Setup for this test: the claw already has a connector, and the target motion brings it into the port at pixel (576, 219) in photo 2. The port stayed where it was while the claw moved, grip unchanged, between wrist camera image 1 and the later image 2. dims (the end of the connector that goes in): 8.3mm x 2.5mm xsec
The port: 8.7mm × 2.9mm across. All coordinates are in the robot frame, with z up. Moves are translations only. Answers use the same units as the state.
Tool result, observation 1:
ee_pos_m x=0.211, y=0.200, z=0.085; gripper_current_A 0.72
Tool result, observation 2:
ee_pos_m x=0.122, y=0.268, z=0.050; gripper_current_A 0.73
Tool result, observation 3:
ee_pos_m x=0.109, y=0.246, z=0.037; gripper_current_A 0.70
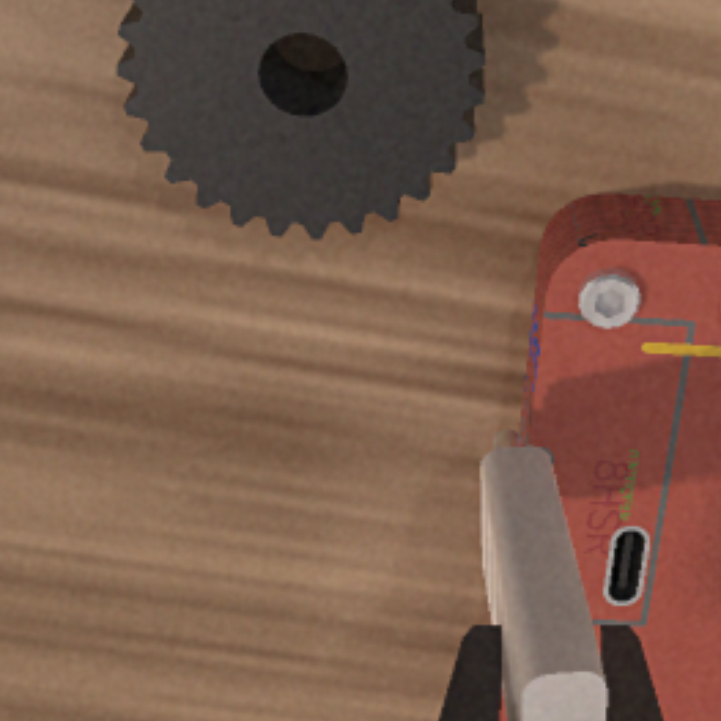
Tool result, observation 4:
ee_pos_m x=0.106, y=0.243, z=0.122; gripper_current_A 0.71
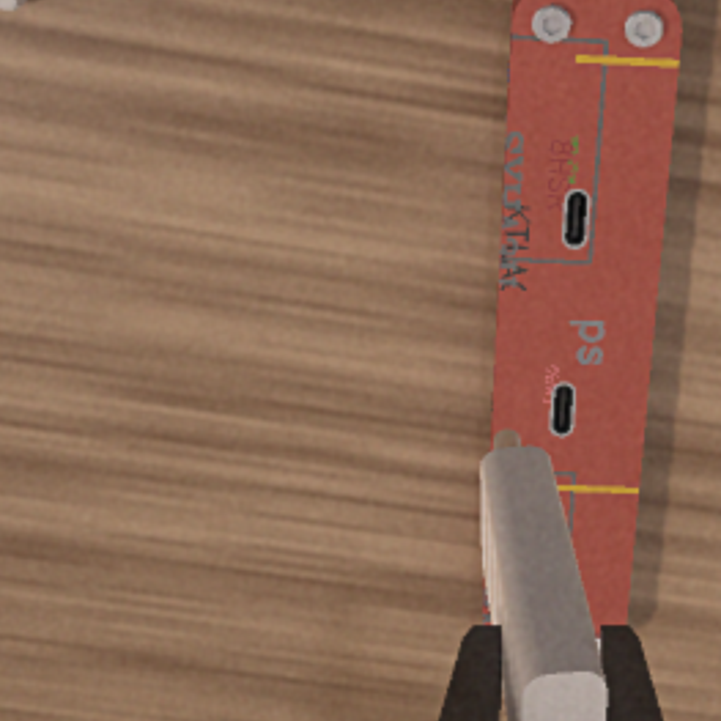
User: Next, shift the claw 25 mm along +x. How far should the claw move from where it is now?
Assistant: x=0.025, y=0.000, z=0.000
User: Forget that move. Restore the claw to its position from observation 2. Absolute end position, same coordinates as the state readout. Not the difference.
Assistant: x=0.122, y=0.268, z=0.050
